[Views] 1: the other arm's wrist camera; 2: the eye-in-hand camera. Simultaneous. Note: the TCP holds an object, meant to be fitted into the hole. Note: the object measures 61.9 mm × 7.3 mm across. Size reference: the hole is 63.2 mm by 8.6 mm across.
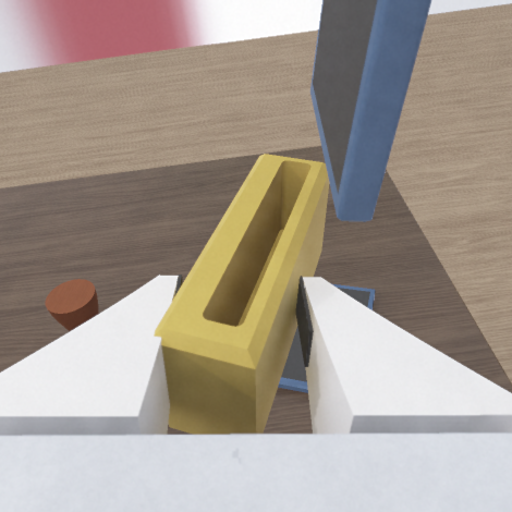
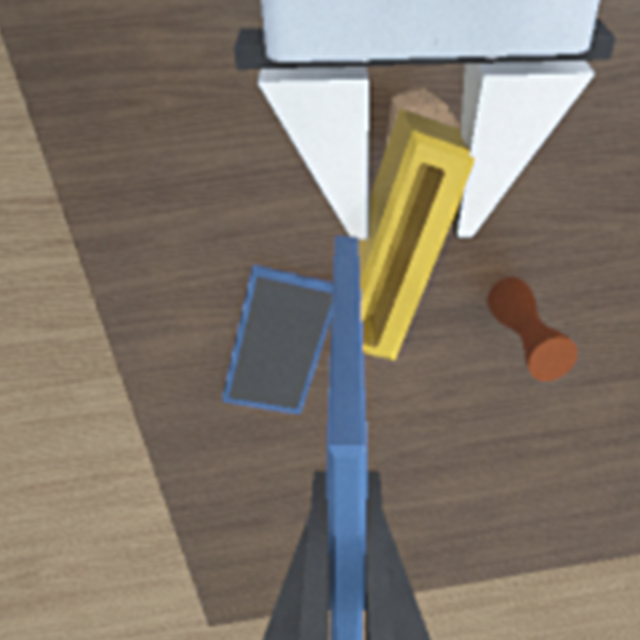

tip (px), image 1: (334, 148)
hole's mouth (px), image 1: (266, 226)
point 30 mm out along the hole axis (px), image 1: (267, 107)
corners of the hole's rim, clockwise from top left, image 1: (283, 159), (312, 164), (241, 328), (199, 318)
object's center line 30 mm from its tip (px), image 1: (358, 19)
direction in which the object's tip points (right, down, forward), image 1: [-0.05, 0.73, 0.68]
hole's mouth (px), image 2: (397, 263)
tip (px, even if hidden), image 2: (346, 327)
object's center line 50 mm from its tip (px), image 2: (346, 409)
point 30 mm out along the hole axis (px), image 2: (408, 303)
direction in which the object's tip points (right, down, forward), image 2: [0.00, -0.63, 0.78]
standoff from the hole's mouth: 11 mm
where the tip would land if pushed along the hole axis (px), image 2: (344, 312)
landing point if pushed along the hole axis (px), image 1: (330, 187)

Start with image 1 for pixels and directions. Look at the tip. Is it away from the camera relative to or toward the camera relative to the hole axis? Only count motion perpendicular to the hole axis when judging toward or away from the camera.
away

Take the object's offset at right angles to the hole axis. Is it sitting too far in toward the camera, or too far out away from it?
Too far out away from it

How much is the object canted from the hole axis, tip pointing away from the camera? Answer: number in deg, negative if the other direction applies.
1

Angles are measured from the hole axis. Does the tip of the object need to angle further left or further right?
Further right

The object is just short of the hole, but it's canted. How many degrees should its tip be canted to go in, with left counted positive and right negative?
-3°

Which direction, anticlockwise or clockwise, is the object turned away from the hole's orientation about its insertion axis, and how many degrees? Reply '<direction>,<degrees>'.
anticlockwise,18
